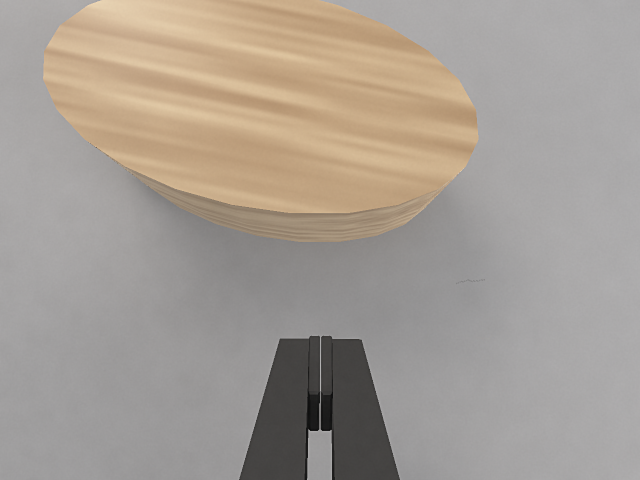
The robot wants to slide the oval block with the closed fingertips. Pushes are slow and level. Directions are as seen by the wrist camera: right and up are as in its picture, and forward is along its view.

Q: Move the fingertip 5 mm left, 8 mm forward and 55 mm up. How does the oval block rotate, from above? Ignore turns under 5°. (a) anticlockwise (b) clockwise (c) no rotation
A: a

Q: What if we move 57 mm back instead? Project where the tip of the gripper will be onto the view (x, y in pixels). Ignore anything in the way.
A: (321, 466)
